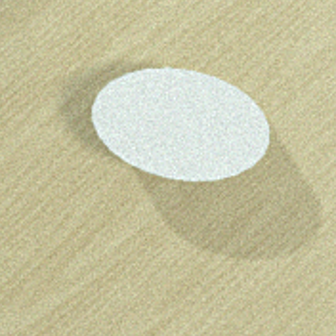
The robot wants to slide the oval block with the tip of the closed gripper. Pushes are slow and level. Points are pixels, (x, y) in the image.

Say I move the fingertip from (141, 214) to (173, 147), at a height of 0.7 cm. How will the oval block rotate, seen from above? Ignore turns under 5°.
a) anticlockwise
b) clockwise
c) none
c
